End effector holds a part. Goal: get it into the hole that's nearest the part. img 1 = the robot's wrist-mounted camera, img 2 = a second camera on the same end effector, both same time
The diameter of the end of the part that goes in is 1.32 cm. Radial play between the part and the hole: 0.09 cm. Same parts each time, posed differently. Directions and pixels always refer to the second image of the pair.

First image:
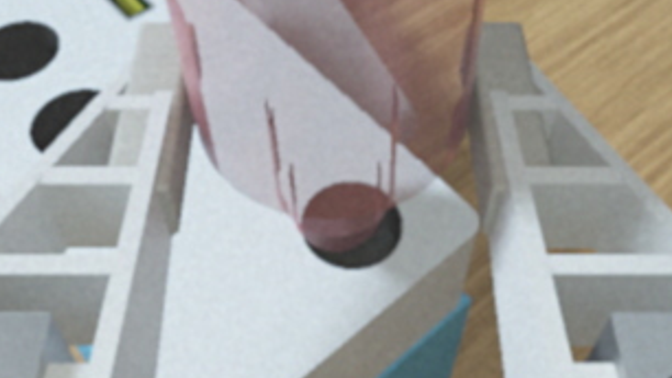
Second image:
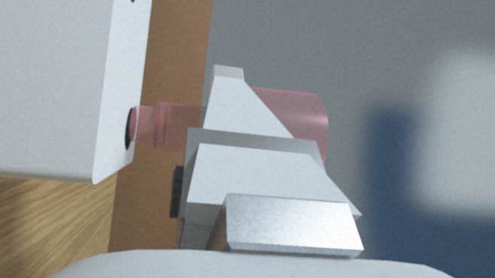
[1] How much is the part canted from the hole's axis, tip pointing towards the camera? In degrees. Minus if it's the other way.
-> -2

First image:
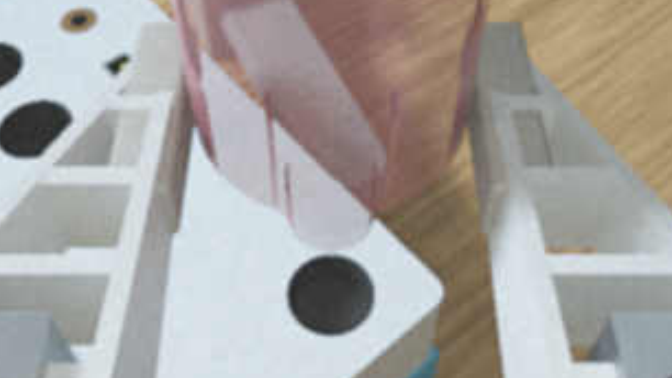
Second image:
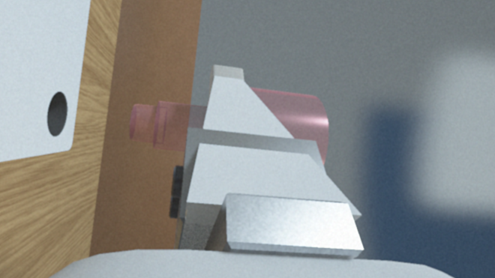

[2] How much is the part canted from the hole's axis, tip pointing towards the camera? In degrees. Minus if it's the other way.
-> 0

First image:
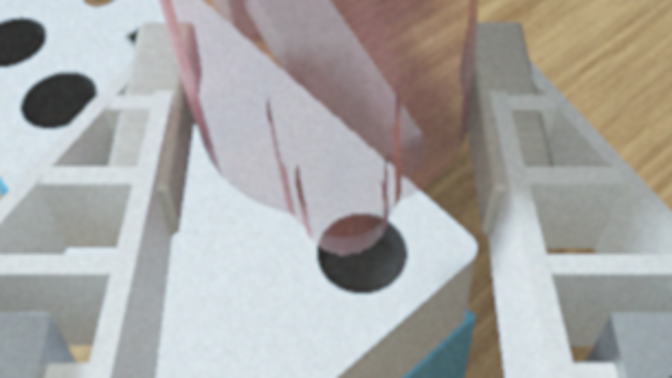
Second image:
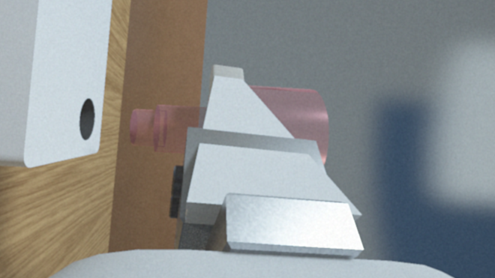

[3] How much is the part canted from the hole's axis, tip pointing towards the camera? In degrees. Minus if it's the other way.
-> -1
